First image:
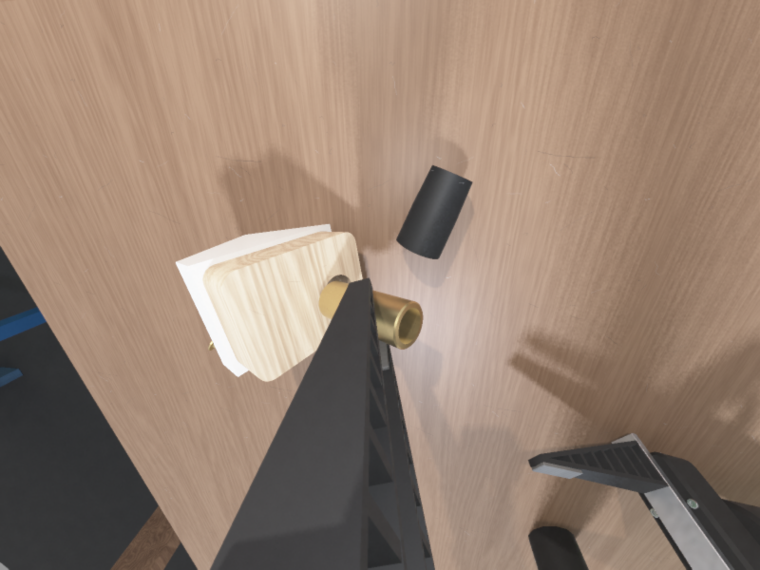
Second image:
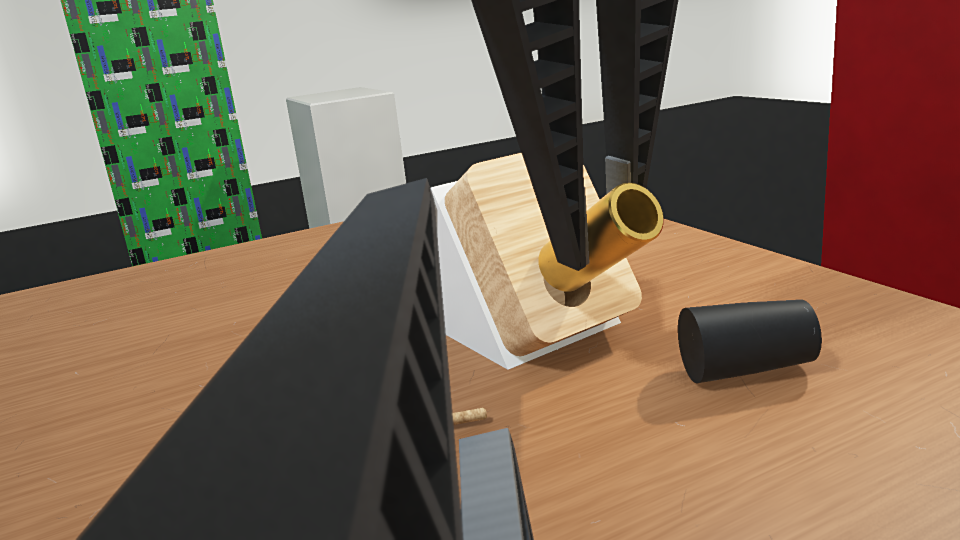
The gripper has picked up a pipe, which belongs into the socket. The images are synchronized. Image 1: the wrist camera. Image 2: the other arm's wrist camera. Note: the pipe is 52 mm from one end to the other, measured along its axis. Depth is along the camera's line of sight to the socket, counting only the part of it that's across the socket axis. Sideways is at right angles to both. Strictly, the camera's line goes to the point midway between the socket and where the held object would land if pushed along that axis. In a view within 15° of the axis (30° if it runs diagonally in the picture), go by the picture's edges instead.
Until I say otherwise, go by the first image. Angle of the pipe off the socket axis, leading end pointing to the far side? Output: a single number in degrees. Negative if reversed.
+1

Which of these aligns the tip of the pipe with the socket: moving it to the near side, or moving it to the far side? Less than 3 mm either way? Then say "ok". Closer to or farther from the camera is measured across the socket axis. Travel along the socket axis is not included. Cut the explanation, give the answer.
Far side

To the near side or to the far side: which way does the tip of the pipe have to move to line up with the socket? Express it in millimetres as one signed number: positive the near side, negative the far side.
-4
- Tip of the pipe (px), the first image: (334, 299)
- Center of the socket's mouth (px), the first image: (339, 293)
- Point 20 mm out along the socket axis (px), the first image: (363, 299)
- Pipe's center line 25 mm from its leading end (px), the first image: (366, 310)
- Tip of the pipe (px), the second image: (563, 265)
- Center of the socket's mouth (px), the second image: (567, 280)
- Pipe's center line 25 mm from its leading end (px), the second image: (595, 241)
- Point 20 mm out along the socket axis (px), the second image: (594, 264)
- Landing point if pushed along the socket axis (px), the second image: (559, 267)
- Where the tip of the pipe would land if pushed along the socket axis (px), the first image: (331, 299)

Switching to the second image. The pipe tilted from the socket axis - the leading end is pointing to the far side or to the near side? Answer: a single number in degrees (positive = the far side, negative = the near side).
+1
